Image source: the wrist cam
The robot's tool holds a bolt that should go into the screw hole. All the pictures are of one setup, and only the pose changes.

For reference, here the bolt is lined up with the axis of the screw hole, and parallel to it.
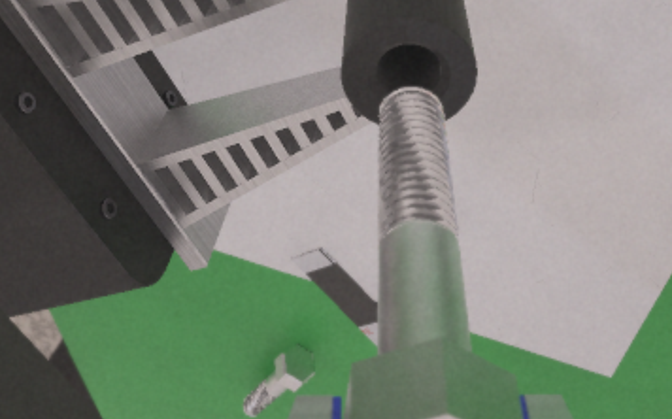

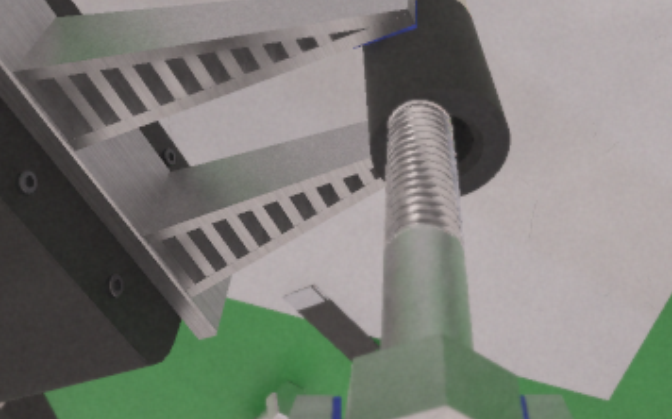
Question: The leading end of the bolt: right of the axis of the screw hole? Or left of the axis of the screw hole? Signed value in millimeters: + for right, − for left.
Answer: -3.1
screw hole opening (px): (440, 148)
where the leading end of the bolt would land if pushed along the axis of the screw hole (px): (419, 123)

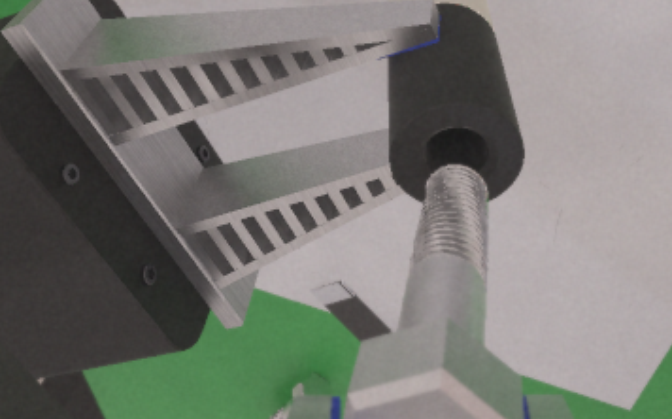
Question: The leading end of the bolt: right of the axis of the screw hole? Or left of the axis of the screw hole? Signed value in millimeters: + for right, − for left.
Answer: -0.8
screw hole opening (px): (457, 159)
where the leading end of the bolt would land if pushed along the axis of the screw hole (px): (453, 165)

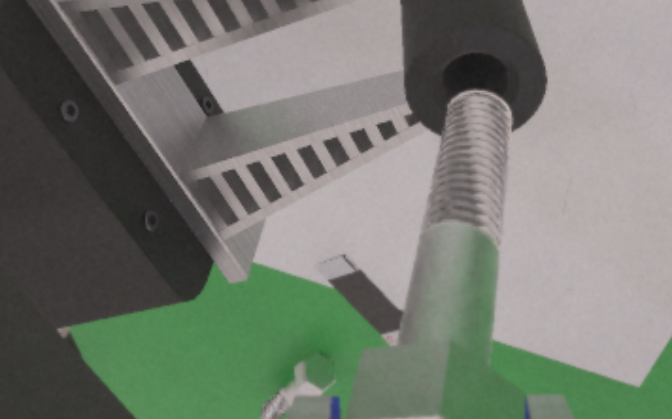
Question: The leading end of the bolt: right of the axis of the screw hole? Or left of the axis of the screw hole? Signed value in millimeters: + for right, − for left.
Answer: -0.3
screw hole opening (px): (476, 86)
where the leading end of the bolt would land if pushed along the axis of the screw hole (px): (475, 94)

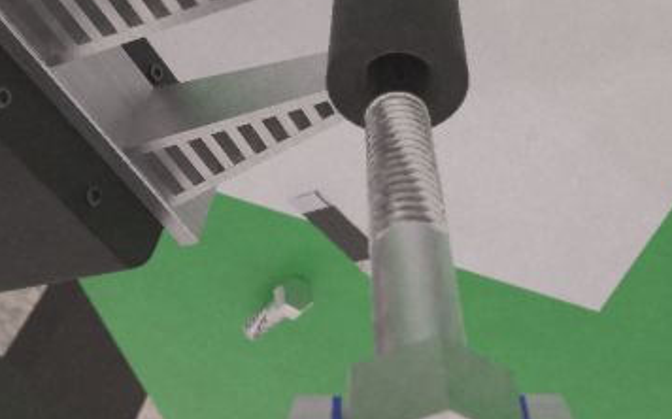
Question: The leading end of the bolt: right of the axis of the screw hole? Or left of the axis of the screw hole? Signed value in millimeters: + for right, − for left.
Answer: -0.3
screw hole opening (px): (397, 84)
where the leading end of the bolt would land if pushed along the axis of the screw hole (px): (396, 98)

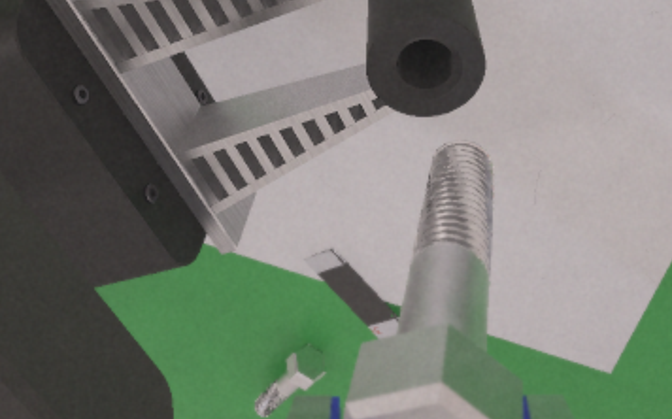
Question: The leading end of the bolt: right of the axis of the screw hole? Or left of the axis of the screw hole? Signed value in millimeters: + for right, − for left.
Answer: +4.9
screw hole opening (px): (425, 68)
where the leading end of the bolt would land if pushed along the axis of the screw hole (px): (449, 78)

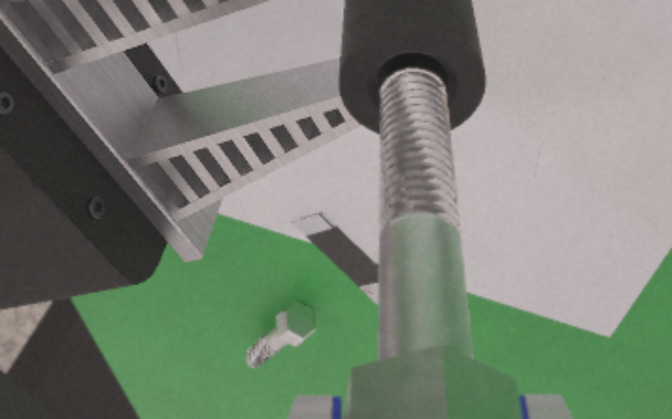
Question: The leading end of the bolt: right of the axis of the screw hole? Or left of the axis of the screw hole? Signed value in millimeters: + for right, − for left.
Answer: +0.1
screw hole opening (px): (412, 86)
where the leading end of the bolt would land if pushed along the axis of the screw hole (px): (413, 87)

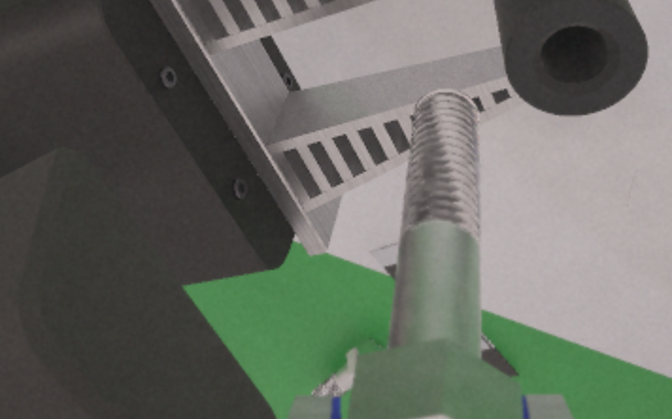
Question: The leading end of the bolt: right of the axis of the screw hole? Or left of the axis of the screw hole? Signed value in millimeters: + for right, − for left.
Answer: -25.0
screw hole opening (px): (576, 60)
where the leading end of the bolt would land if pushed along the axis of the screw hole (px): (445, 84)
